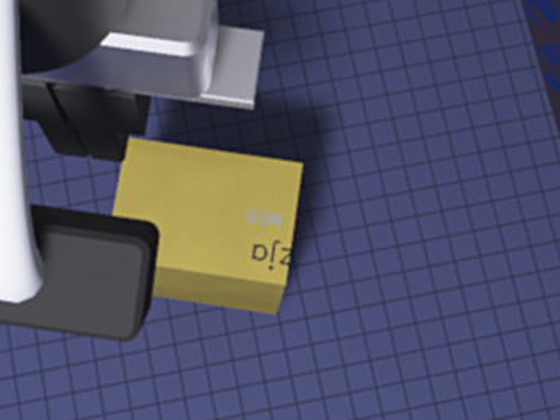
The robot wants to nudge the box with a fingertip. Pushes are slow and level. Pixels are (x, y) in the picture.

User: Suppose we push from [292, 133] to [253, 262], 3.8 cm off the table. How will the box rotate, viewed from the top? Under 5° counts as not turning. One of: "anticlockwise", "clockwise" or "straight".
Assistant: clockwise
